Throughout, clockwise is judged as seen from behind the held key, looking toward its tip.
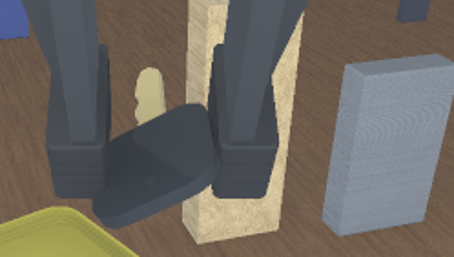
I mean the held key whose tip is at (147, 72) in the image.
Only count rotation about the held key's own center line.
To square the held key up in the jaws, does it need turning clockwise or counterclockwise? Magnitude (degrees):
clockwise, 29°
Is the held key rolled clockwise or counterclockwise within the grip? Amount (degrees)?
counterclockwise, 29°
